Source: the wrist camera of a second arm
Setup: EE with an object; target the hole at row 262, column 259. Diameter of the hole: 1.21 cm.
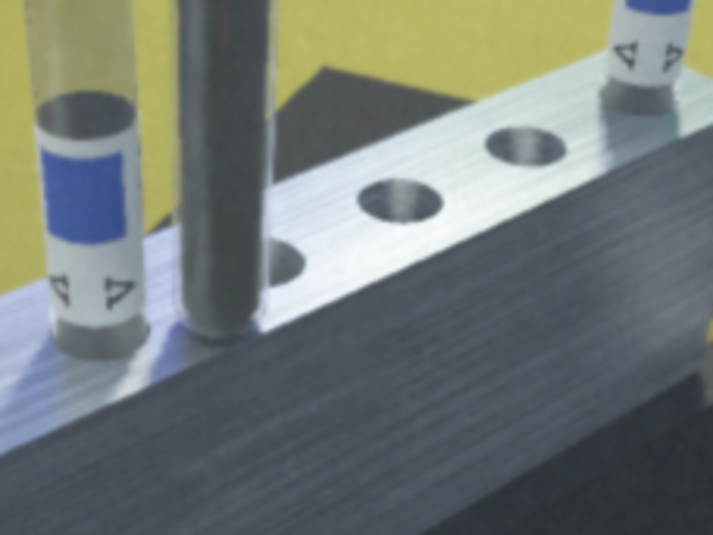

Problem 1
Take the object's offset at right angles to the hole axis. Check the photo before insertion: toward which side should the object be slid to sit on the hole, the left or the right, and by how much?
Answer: The right, 4.9 mm
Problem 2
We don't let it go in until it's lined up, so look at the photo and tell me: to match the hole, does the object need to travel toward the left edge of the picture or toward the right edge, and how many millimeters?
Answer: Toward the right edge, 4.9 mm
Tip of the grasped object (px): (220, 310)
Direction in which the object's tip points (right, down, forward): [-0.02, 0.77, 0.64]
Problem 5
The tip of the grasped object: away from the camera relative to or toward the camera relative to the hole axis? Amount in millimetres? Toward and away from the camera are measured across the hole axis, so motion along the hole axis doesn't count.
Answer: Toward, 13.4 mm
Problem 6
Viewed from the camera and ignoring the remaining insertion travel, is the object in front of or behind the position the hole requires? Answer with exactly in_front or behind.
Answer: in_front
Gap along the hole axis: 1.9 mm
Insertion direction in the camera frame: [-0.01, 0.80, 0.60]
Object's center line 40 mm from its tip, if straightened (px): (217, 6)
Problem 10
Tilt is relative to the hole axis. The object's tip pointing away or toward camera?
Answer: away
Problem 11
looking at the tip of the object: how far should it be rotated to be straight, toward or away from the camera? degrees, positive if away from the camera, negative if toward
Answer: -3°
